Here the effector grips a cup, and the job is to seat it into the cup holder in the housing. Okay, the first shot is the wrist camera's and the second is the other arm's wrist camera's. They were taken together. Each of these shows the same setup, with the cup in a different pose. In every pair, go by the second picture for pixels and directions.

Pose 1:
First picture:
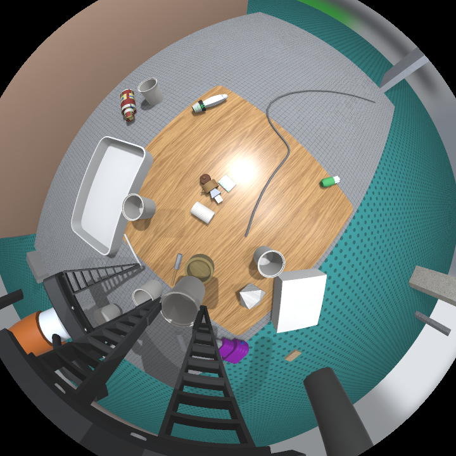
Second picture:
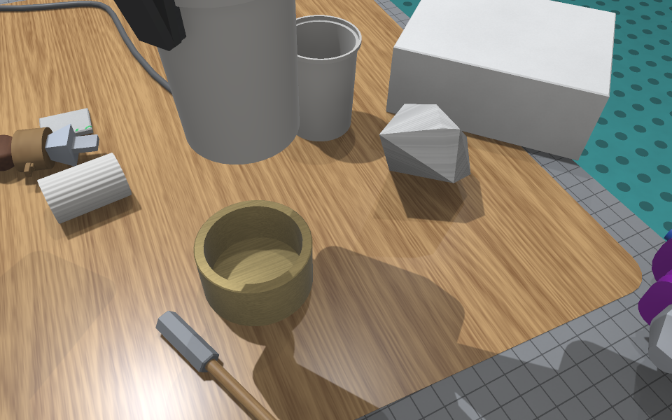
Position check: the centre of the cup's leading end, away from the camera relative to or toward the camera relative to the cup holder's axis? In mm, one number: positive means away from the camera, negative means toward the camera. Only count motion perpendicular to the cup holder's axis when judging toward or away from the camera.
-1.4

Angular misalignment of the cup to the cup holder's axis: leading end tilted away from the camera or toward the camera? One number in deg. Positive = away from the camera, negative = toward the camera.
+1
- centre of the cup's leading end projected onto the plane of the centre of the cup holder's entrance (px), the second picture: [258, 245]
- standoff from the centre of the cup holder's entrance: 56.5 mm

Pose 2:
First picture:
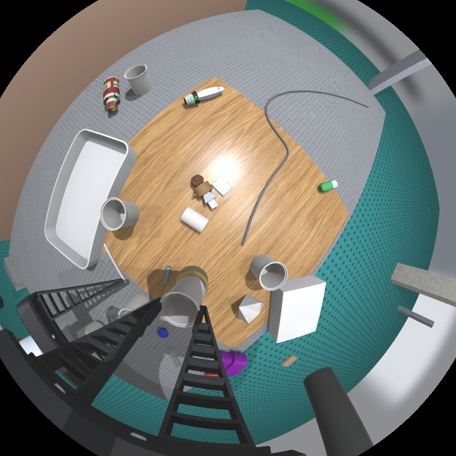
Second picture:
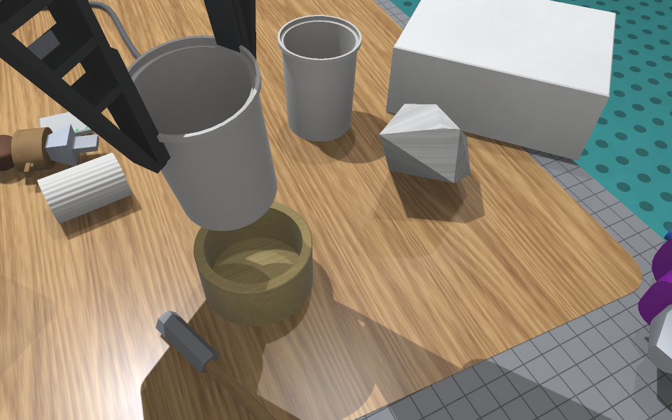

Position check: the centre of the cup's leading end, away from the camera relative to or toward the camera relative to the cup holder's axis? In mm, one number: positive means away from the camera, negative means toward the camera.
+5.3

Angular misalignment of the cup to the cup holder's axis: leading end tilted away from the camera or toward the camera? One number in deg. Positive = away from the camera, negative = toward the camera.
+7
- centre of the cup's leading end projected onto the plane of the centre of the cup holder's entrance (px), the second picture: [237, 234]
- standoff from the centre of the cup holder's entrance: 23.9 mm

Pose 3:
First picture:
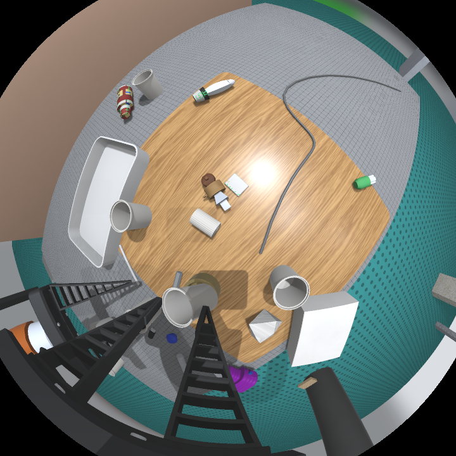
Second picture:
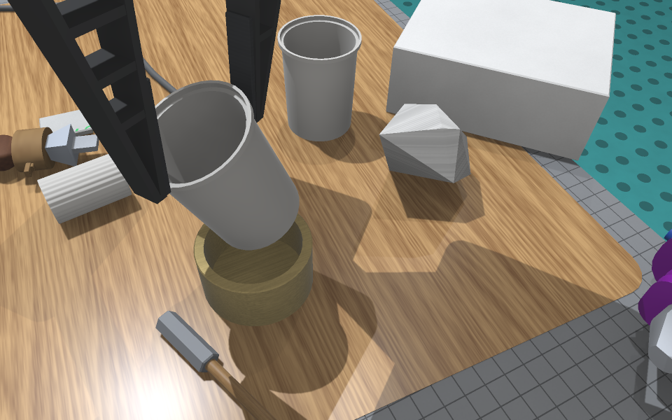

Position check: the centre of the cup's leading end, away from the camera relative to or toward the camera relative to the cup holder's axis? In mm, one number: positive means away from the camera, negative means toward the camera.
+8.7

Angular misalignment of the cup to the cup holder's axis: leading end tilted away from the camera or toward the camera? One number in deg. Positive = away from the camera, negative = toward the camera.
+9
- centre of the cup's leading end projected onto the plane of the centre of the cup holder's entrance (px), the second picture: [259, 223]
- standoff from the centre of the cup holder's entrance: 8.2 mm

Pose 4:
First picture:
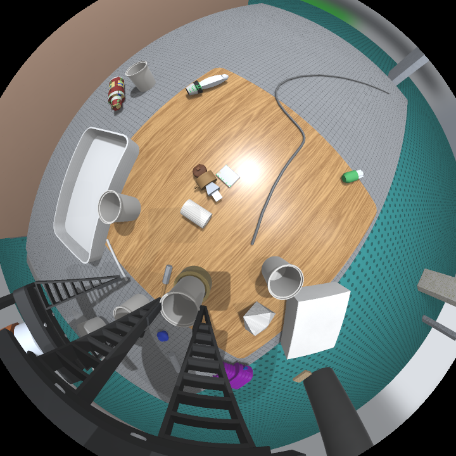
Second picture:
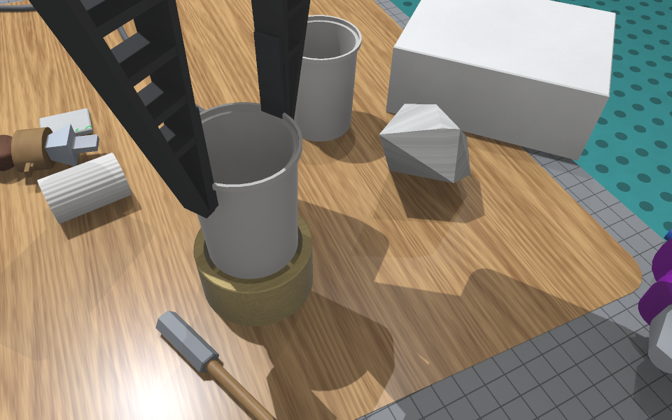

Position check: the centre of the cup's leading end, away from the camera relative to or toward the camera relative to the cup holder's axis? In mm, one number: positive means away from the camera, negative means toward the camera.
0.0

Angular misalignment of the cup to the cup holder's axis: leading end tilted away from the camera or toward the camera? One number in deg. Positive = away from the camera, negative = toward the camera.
0
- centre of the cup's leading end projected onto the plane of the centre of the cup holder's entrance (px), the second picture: [253, 242]
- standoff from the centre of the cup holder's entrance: 0.5 mm

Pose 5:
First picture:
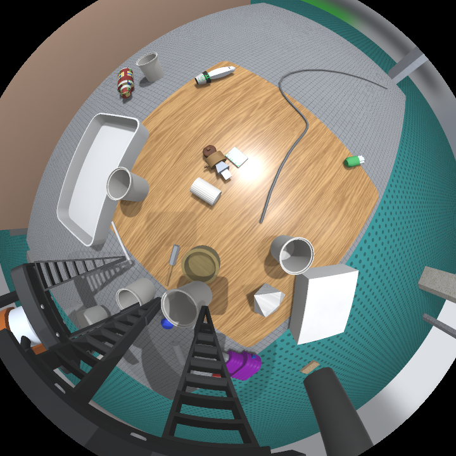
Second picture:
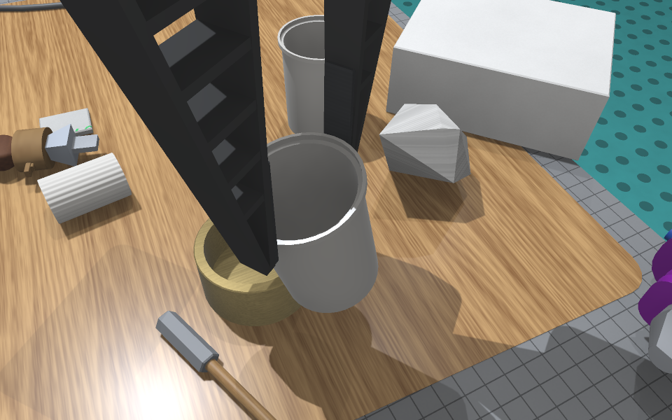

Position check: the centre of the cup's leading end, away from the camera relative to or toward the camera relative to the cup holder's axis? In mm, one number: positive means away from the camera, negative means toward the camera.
-17.0

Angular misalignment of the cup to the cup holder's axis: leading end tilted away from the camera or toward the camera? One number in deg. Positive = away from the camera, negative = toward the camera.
+6
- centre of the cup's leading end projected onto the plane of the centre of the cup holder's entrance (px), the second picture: [330, 275]
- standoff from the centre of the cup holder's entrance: 4.1 mm
